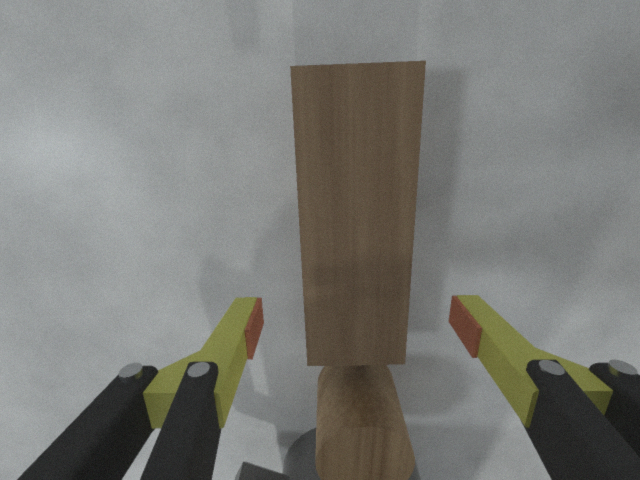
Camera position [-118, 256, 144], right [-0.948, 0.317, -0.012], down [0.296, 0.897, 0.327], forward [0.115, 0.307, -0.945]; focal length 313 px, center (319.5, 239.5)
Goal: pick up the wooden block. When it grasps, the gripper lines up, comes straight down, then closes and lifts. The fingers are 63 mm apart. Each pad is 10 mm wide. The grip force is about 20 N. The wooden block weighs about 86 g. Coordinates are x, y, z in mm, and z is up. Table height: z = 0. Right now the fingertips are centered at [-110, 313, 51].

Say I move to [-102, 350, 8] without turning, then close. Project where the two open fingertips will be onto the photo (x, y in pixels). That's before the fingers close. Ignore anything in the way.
[290, 328] and [415, 327]

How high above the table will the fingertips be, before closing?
8 mm

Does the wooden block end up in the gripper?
Yes.
